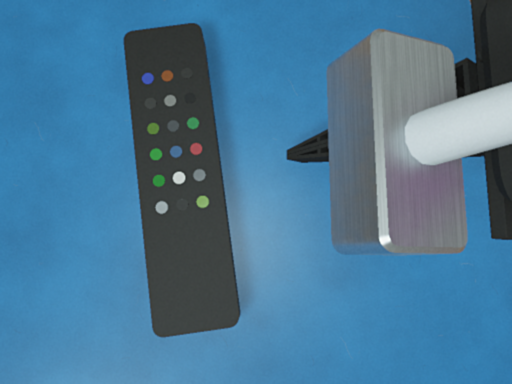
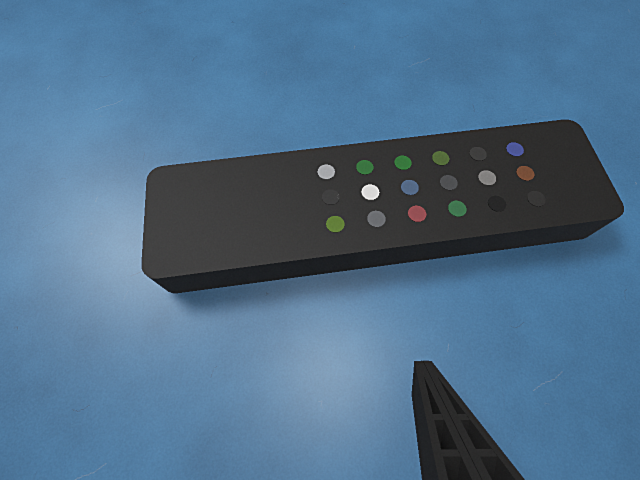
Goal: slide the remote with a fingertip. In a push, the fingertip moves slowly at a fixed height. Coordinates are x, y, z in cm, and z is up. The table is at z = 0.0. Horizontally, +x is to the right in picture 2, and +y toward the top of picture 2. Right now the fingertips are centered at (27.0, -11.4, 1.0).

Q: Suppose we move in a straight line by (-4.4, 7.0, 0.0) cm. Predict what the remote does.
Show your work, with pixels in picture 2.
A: The push goes from (421, 378) to (299, 200).
In picture 2, it goes mostly up.
The center of mass is at (376, 203).
The push's line passes left of the center of mass.
Pushing up, left of the center of mass, turns it clockwise.
Answer: It slides, and turns clockwise by about 20° (seen from above).
